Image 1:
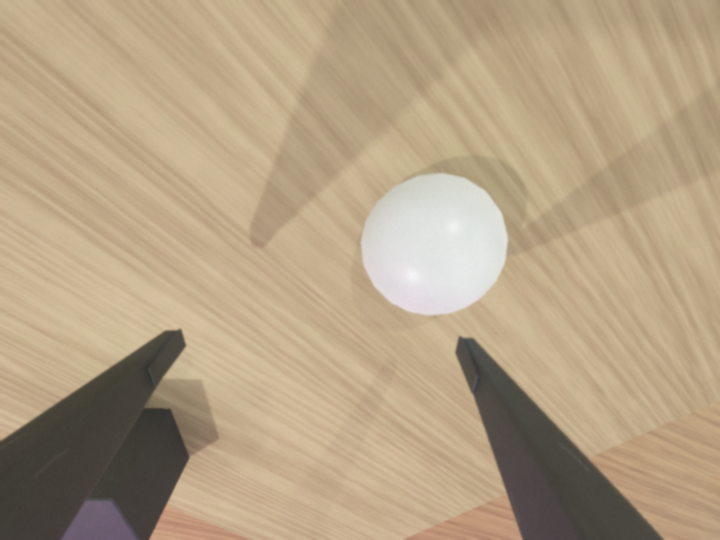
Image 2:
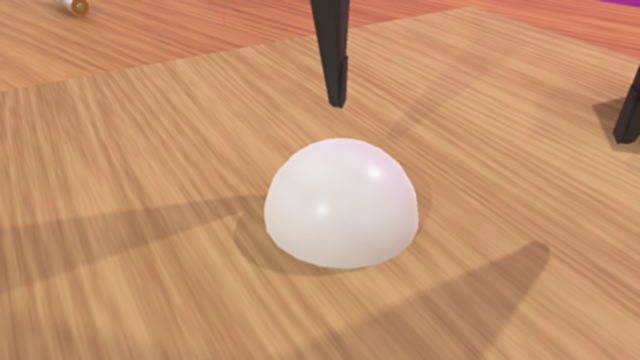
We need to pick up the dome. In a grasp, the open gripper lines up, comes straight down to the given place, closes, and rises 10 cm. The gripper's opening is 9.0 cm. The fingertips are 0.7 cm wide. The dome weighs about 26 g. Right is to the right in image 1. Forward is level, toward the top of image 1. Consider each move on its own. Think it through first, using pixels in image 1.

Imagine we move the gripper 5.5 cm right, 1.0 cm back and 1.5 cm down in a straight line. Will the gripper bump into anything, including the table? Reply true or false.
Path of the gripper's tip: (321, 340) to (468, 334)
Height above the table: 3.3 cm to 1.8 cm
Nothing is in the way.
Answer: false

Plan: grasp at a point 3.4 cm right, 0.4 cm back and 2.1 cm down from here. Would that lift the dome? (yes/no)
Open fingertips: (301, 309) and (524, 315)
Their height above the table: 1.2 cm
Way in: clear.
The fingers overlap it by 0.6 cm from their tips.
They only catch its edge, so the first finger pushes it aside.
Answer: no

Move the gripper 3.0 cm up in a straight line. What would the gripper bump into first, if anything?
Path of the gripper's tip: (321, 340) to (308, 423)
Height above the table: 3.3 cm to 6.3 cm
Nothing is in the way.
Answer: Nothing

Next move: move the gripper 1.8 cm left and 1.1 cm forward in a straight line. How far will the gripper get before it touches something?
Path of the gripper's tip: (321, 340) to (261, 312)
Height above the table: 3.3 cm to 3.3 cm
Nothing is in the way.
Answer: All the way
